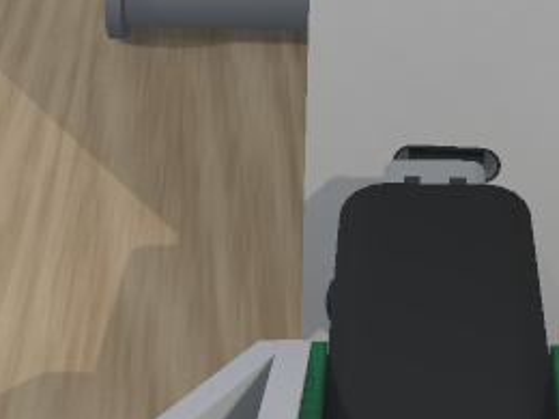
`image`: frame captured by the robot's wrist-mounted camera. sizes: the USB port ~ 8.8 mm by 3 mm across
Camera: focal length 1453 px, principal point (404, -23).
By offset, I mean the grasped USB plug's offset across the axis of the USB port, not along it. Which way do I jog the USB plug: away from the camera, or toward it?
away

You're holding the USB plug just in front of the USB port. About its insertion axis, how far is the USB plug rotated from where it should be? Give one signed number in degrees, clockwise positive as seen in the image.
-2°

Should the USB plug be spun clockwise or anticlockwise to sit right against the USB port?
clockwise

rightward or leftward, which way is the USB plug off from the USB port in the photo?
leftward

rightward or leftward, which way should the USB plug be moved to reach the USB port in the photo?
rightward
